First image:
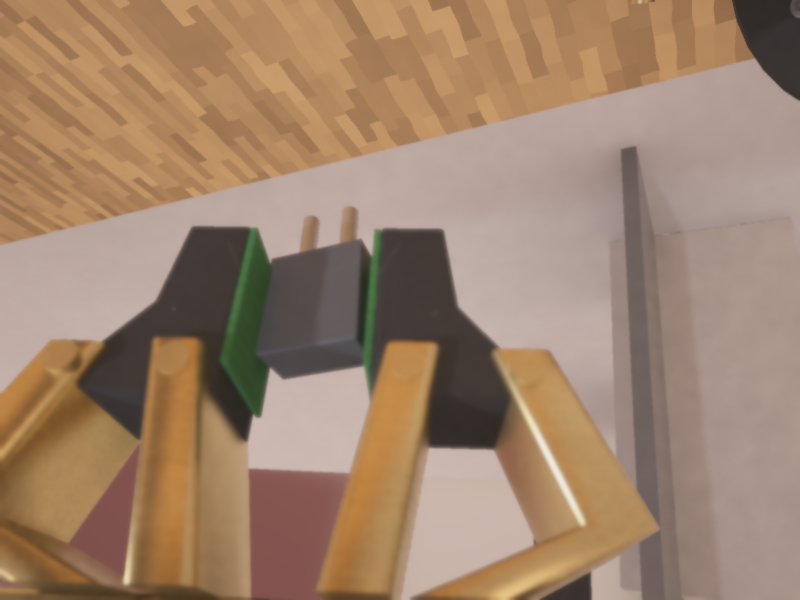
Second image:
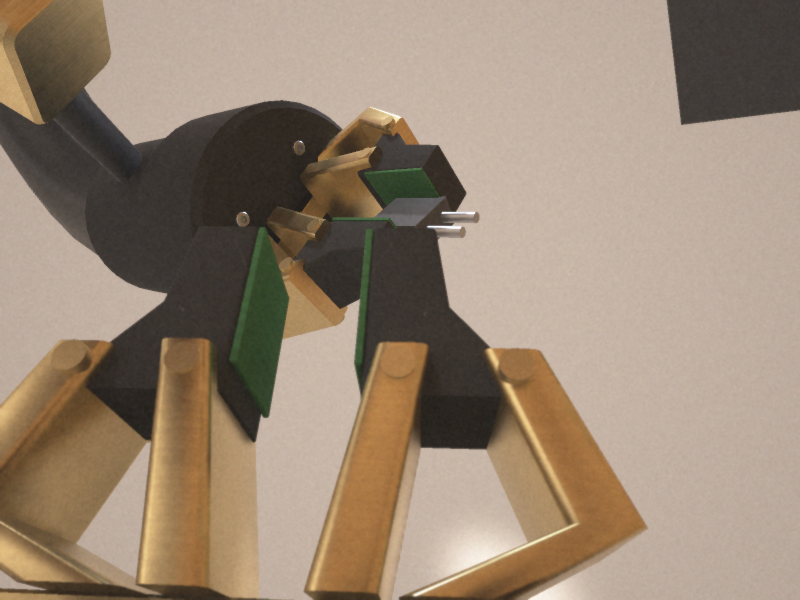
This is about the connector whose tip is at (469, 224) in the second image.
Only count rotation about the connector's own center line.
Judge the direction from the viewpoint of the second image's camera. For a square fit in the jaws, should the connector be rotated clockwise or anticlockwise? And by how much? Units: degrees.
anticlockwise, 17°

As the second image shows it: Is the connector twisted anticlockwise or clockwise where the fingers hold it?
clockwise

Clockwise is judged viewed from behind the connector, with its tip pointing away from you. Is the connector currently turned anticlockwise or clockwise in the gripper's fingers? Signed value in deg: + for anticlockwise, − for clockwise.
17
